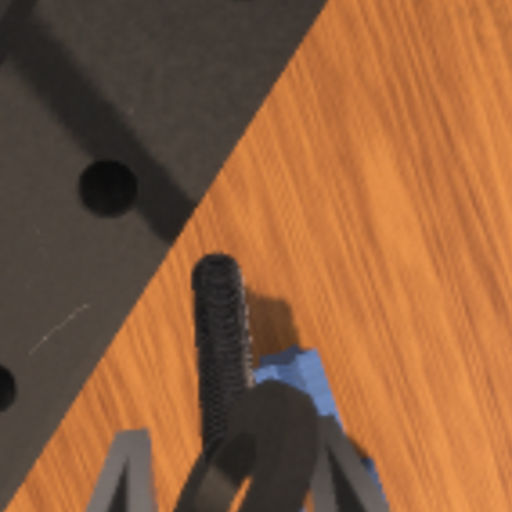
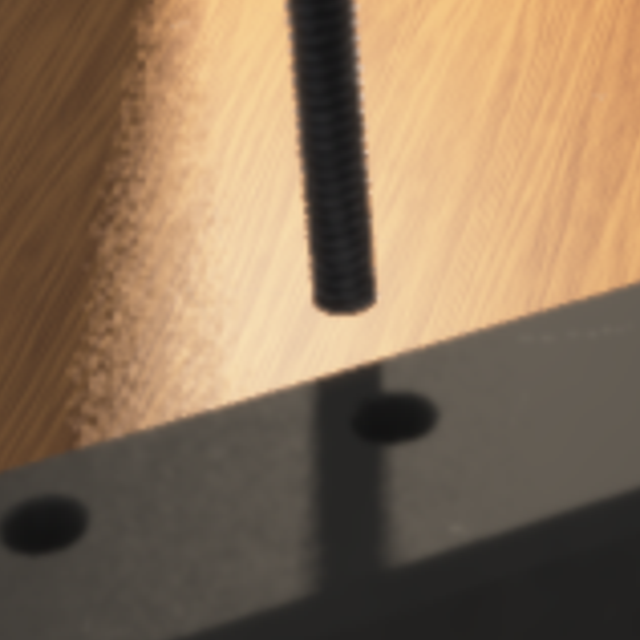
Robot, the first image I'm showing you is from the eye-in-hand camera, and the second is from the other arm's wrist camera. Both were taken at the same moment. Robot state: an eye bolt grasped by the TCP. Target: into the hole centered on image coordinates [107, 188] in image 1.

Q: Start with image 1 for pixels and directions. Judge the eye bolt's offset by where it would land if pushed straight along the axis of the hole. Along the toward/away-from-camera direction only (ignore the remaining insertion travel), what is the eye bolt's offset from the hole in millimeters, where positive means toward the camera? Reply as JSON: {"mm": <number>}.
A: {"mm": -8.7}
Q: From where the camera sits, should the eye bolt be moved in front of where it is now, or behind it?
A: in front
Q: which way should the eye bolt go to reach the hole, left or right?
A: left
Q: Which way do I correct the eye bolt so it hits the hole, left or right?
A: left
